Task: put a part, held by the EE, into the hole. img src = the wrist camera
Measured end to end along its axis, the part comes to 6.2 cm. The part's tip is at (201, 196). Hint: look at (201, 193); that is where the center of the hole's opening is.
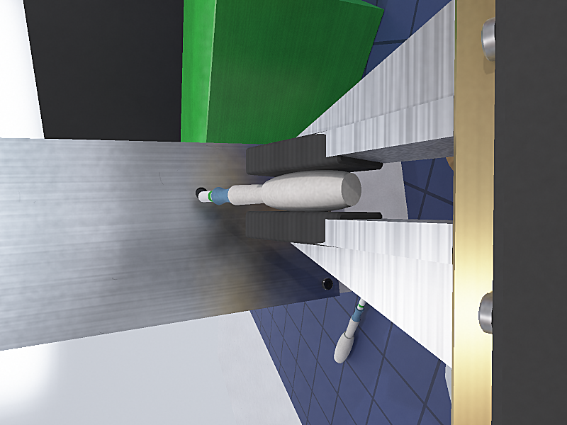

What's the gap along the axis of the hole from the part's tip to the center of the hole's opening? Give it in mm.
Hard to tell from nearly end-on: probably 2 to 16 mm. A look from the side would help.
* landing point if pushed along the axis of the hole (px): (198, 200)
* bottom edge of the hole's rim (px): (201, 198)
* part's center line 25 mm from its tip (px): (245, 194)
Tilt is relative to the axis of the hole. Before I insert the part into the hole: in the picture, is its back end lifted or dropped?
Dropped
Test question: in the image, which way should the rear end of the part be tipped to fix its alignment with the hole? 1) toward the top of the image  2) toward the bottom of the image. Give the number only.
1
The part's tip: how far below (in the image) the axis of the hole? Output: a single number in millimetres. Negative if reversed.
+3
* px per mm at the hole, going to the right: 2.8
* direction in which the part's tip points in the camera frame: [-0.67, -0.01, 0.74]
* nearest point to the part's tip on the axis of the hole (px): (205, 188)
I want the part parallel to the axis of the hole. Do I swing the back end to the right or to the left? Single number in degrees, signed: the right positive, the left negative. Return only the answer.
-21
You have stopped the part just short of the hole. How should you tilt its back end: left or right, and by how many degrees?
Left, 21°
